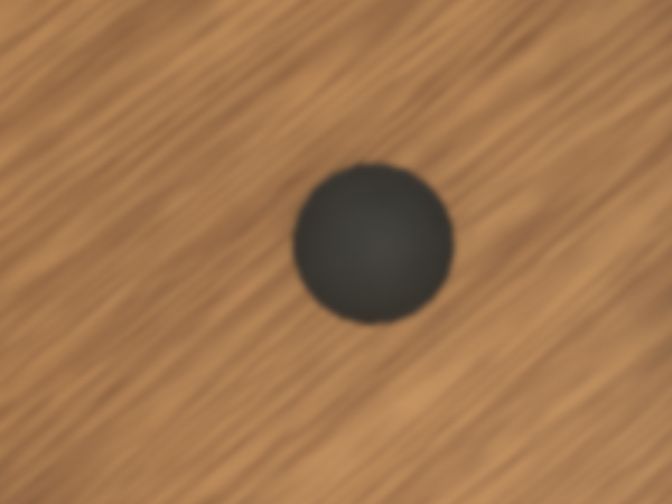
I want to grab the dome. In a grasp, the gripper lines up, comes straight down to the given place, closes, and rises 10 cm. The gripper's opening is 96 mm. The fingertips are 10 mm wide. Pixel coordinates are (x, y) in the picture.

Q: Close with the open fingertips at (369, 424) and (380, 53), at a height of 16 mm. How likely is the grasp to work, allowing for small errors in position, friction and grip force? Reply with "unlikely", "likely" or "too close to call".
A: unlikely
